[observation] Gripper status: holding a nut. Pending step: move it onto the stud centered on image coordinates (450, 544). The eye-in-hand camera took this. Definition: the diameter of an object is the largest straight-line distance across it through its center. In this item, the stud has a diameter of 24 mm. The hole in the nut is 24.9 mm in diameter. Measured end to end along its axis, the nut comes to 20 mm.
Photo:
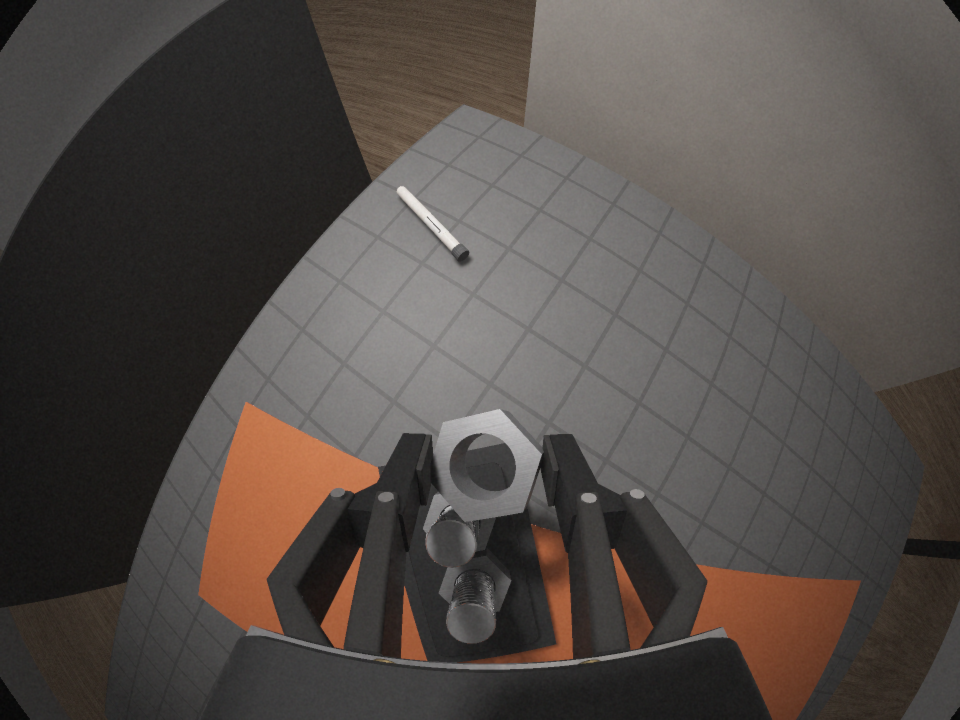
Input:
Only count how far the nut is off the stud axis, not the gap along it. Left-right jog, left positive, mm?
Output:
19.0 mm

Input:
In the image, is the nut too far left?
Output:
No

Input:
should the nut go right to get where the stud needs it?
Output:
no

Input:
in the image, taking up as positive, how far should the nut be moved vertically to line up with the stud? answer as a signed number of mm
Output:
-38.5 mm

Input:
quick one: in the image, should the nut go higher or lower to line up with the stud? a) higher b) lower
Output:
b

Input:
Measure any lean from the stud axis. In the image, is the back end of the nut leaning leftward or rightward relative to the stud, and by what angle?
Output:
Leftward, 13°

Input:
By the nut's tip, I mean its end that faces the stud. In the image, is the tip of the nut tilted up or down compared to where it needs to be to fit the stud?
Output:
up
